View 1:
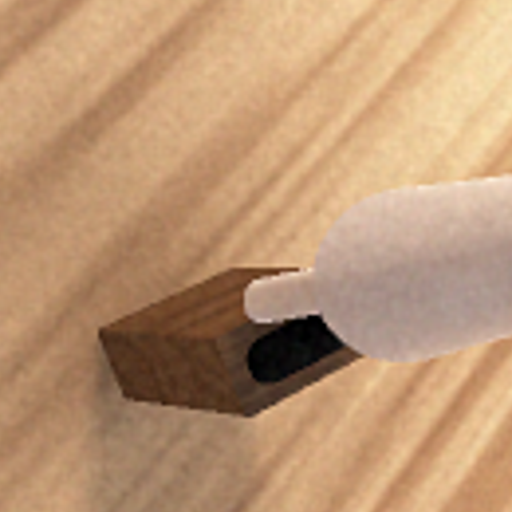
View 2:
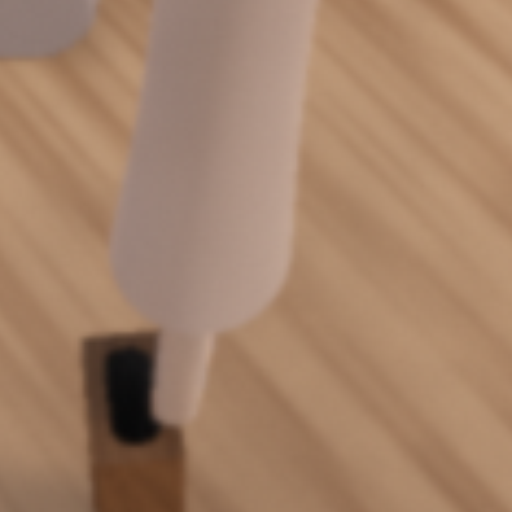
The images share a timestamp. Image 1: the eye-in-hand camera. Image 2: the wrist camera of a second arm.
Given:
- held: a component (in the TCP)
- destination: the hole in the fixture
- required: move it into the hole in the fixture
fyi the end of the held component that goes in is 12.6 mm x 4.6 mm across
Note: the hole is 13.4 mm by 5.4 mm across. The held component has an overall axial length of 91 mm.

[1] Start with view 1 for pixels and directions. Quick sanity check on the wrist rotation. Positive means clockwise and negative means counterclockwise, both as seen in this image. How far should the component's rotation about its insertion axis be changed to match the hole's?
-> -18°
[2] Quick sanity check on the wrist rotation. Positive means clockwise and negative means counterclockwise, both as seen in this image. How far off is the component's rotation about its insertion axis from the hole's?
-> 18°
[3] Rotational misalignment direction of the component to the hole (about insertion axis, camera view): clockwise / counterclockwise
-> clockwise
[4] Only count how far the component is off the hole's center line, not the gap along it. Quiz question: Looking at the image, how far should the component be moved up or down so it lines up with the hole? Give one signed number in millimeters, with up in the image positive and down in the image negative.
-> -4.6 mm
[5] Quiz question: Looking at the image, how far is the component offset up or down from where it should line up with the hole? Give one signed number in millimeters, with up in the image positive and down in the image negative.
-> +4.6 mm
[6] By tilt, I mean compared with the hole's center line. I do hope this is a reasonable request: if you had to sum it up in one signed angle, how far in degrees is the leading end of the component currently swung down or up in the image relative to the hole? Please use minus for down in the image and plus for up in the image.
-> -7°
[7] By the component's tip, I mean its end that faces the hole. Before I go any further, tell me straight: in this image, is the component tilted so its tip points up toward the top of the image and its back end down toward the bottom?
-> No
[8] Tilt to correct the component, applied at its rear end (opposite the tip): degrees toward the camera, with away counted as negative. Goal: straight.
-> 2°
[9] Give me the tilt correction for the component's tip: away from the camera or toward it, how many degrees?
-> Away from the camera, 2°
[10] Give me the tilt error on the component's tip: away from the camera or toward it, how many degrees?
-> Toward the camera, 2°
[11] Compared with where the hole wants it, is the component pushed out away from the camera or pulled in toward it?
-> Pulled in
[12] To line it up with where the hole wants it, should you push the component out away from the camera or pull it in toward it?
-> Push out
